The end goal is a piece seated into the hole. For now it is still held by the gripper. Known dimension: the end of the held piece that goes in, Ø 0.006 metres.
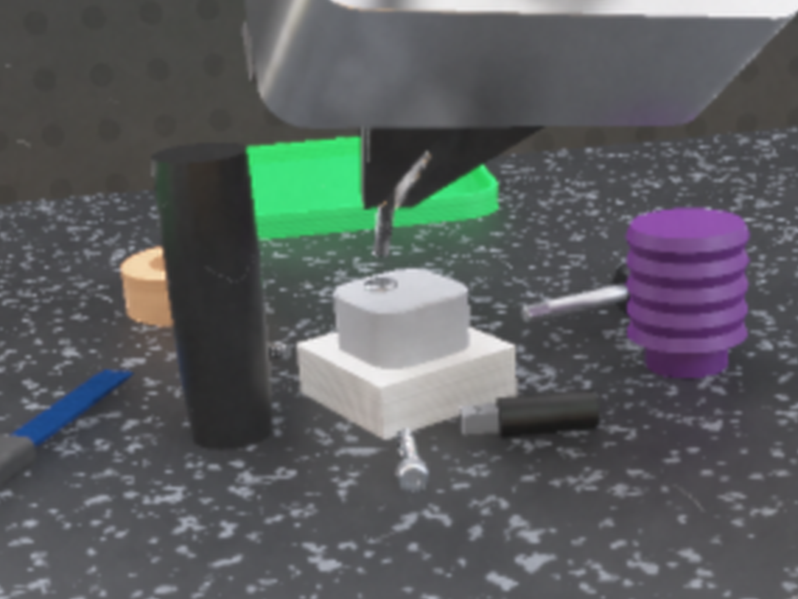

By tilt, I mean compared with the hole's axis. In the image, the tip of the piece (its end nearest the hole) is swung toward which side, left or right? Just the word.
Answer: left
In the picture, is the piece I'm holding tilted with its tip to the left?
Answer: Yes
